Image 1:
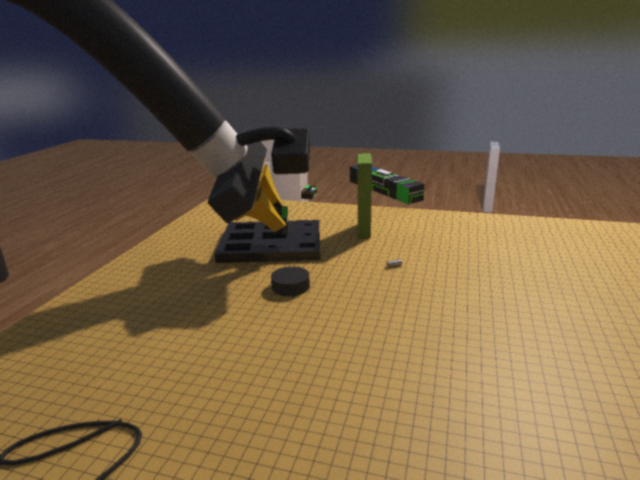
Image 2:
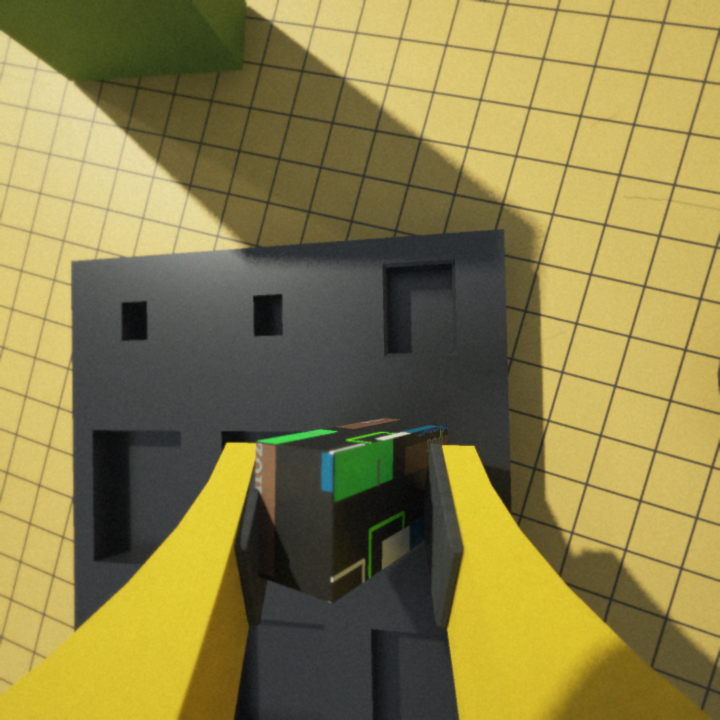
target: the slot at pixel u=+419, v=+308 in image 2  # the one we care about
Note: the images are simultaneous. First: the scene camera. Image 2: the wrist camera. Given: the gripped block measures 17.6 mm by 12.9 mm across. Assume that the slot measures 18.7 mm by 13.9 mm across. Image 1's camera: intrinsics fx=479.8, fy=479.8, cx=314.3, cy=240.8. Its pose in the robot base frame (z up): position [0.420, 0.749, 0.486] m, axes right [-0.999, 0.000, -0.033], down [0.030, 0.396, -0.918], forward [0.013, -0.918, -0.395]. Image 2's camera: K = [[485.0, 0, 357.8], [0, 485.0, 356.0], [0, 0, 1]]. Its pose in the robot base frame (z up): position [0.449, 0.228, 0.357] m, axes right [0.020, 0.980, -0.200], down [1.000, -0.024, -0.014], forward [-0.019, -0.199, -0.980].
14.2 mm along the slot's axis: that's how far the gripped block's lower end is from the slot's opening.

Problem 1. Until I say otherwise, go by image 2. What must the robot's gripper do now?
Tilt the gripped block's back end 22.0 deg to the right, pivoting on its tip. Twist it 2.0 deg anticlockwise, as seen from its back end. Shift the gripped block 30.8 mm toward the top of the picture. Then guide it straight in.
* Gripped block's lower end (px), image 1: (280, 234)
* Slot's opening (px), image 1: (306, 245)
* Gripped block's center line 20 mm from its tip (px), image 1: (280, 218)
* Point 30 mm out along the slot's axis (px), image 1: (305, 221)
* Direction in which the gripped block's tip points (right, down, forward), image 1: [0.02, 1.00, 0.02]
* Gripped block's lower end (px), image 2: (414, 469)
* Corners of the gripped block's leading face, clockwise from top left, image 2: (384, 418), (448, 423), (447, 524), (383, 511)
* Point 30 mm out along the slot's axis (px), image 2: (403, 286)
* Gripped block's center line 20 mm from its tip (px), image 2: (352, 493)
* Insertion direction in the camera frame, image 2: [0.20, 0.01, 0.98]
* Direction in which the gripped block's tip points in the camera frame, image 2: [0.55, 0.01, 0.83]
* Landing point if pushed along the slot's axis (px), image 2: (420, 454)
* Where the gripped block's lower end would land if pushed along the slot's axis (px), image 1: (281, 245)
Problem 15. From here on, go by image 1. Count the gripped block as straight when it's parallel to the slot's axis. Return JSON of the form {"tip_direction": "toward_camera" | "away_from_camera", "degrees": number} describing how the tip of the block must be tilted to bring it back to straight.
{"tip_direction": "away_from_camera", "degrees": 21.9}
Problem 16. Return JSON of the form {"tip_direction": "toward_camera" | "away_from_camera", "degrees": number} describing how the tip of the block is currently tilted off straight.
{"tip_direction": "toward_camera", "degrees": 21.9}
